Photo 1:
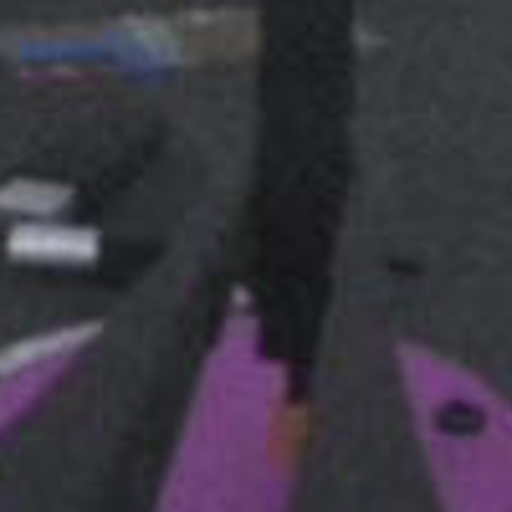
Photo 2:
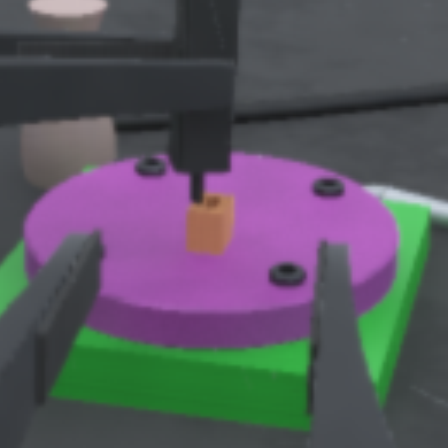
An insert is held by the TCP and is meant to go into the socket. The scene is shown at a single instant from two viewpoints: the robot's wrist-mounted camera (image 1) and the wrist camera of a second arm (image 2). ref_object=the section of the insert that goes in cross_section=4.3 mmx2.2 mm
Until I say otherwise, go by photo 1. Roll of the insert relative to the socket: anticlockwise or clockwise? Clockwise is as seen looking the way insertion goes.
Anticlockwise

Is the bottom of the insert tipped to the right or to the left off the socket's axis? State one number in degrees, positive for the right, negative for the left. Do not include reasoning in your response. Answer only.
0

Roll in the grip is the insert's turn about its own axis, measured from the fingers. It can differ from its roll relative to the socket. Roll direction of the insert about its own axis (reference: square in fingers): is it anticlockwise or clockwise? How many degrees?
Unclear from this view: probably between 4 degrees clockwise and 30 degrees anticlockwise. I'd look again from closer, or from another side.

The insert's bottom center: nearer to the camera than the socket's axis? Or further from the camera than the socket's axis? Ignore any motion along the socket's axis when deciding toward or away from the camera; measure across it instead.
Nearer

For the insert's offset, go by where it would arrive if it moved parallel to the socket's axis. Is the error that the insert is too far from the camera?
No

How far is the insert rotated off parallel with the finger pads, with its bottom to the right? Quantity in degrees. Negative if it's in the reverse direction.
0
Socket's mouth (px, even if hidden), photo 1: (314,394)
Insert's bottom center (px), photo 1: (301,401)
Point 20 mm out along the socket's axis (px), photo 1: (317,230)
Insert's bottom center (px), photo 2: (196,199)
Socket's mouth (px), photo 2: (211,202)
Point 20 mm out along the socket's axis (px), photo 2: (213,95)
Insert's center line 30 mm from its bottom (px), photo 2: (205,36)
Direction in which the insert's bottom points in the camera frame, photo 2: [-0.09, 0.95, 0.29]
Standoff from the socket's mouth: 0.2 mm
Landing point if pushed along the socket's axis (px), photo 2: (196,200)
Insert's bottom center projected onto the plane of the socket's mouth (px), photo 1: (301,403)

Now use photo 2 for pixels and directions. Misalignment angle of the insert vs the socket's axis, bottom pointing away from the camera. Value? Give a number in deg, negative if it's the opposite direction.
-1
